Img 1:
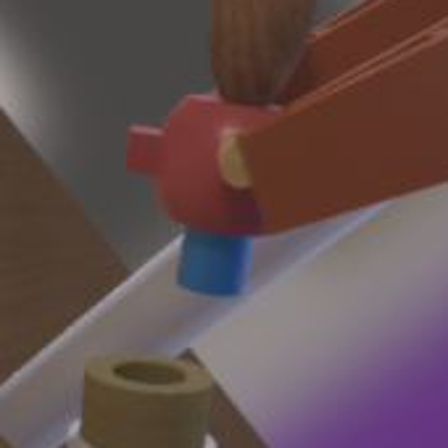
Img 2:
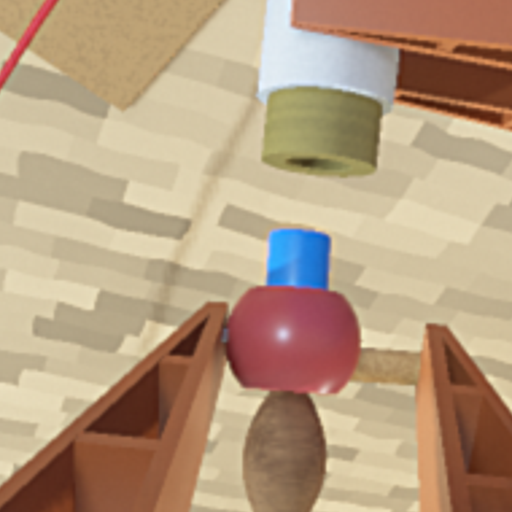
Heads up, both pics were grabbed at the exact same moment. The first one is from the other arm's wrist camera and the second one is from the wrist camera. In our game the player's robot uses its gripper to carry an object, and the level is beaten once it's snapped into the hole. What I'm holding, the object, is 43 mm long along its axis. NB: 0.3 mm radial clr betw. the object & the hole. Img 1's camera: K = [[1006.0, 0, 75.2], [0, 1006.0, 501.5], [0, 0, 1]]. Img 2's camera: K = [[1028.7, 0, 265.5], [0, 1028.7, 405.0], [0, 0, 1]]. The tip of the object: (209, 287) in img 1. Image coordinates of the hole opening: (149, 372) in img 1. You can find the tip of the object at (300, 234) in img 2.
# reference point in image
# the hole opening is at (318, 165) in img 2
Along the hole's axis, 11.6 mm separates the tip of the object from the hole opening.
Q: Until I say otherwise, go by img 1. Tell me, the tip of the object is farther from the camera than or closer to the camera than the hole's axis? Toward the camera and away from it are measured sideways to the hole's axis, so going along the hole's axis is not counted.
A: farther
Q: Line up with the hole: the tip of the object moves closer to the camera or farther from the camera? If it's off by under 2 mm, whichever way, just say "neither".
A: closer
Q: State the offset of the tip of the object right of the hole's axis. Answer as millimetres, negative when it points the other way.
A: 7
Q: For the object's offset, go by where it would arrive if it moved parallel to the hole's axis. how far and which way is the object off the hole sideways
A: 7 mm right
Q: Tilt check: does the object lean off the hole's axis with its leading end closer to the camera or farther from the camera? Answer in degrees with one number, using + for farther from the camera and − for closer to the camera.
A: 1
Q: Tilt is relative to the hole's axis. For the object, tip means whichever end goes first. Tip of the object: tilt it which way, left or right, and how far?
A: 3° to the right
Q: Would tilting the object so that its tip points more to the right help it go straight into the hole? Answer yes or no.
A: yes
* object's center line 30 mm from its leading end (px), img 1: (255, 41)
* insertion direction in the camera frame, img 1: [-0.08, 0.91, 0.42]
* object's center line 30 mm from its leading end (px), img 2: (286, 439)
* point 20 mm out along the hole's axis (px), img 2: (304, 296)
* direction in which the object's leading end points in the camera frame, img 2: [0.07, -1.00, 0.00]
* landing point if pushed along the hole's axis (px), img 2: (308, 154)
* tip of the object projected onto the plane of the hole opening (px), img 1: (197, 371)
